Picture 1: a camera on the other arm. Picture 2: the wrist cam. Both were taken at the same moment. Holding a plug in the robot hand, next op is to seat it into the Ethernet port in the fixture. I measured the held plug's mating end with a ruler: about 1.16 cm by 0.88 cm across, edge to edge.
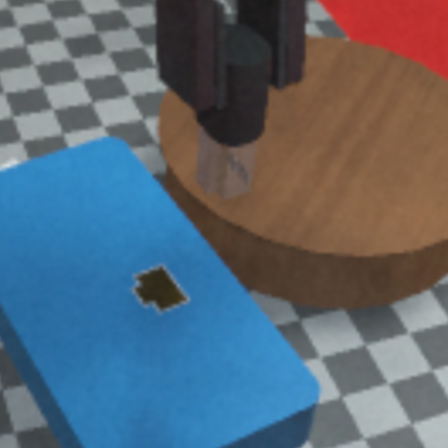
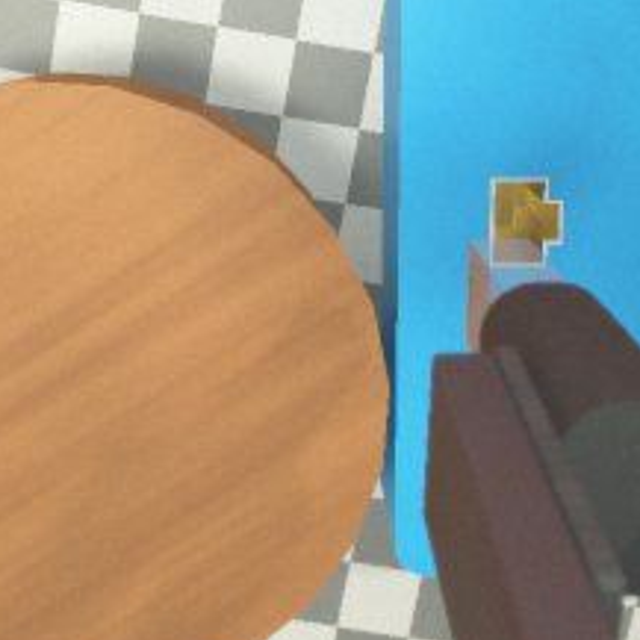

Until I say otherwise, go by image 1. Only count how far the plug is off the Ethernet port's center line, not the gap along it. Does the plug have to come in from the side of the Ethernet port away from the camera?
Yes
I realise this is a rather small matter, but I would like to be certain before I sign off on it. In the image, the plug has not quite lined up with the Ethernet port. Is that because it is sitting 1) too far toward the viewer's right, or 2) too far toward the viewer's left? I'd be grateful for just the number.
1
